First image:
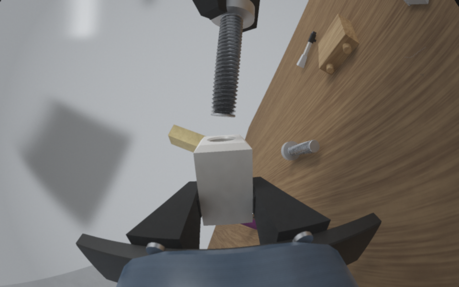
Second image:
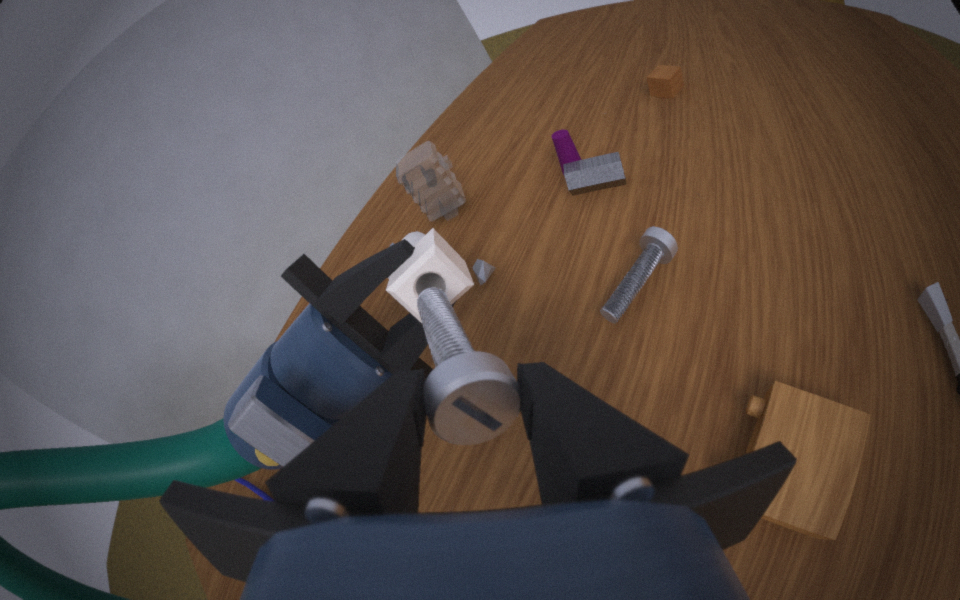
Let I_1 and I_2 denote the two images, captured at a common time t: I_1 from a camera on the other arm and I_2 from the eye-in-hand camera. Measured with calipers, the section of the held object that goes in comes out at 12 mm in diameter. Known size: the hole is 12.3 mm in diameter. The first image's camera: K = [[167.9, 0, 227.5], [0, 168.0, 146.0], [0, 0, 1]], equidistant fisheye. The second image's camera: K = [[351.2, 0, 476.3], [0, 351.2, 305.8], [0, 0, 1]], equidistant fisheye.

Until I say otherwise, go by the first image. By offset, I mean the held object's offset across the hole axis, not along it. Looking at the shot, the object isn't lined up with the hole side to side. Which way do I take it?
Left

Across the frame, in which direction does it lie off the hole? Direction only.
right

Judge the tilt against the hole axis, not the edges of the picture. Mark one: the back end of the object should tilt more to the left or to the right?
left

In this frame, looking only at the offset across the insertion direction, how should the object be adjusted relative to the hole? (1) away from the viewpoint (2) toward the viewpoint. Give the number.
1

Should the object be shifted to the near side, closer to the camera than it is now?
No

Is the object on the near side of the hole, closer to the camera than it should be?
Yes

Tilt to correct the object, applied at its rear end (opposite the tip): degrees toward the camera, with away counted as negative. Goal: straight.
3.9°
